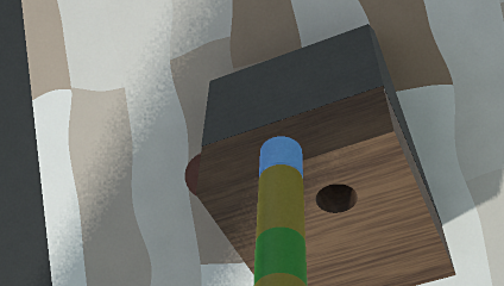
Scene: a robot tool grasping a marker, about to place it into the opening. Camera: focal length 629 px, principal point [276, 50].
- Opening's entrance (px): [336, 198]
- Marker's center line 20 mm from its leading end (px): [280, 195]
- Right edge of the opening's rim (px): [357, 197]
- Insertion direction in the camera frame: [-0.01, -0.56, 0.83]
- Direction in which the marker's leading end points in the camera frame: [0.01, -0.51, 0.86]
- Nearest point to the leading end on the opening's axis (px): [337, 205]
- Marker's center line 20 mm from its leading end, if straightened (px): [282, 198]
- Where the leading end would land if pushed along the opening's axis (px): [281, 144]
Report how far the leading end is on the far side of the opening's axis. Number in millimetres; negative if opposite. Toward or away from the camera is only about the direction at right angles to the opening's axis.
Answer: -26.4
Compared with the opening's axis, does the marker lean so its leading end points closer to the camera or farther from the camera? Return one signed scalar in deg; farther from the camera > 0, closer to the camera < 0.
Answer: 3.7
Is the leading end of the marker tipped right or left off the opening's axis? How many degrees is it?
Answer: 0.8° right
